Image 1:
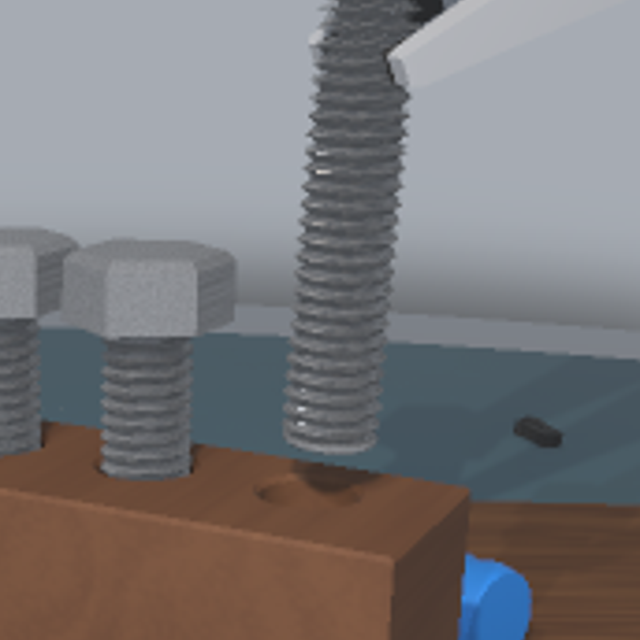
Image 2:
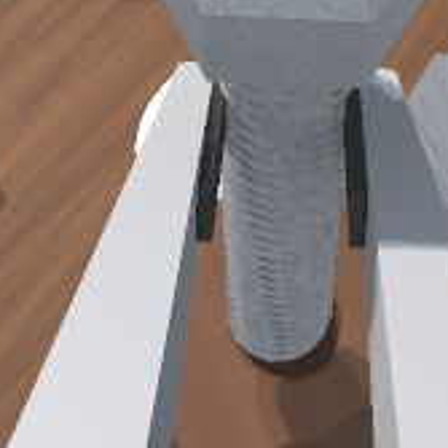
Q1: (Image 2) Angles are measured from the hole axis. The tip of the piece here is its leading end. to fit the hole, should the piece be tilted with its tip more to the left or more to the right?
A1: left
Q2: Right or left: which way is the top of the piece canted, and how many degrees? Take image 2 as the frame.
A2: Left, 3 degrees
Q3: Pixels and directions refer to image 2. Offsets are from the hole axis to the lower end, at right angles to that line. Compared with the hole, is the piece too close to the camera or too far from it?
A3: Too close
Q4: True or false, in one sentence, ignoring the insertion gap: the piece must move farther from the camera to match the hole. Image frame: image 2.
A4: True, it must move farther from the camera.
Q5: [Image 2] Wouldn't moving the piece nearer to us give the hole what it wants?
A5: No
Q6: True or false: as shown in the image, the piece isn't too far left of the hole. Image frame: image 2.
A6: False
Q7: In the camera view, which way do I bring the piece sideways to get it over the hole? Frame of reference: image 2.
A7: To the right
